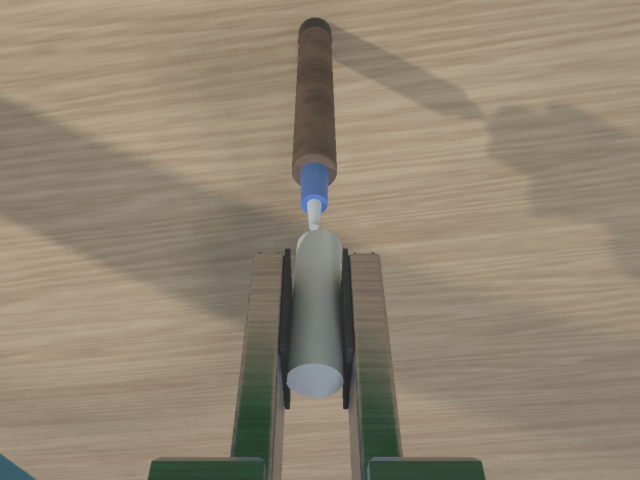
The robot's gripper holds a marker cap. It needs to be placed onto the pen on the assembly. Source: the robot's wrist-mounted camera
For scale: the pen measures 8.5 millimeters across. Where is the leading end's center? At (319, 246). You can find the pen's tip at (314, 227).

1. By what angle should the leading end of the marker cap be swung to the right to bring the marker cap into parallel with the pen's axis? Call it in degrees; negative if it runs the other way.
-1
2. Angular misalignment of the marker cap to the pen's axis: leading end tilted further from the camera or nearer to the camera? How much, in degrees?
Further, 5°
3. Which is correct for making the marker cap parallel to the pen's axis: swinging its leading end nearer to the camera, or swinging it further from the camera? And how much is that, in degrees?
Nearer, 5°
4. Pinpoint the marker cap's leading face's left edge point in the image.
(297, 245)
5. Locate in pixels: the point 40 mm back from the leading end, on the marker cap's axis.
(314, 376)
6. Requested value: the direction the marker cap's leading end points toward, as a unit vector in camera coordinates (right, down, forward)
[0.03, -0.64, 0.76]
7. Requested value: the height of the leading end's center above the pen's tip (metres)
0.007 m
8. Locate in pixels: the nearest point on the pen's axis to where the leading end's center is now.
(314, 247)
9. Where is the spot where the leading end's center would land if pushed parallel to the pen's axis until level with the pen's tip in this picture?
(319, 226)
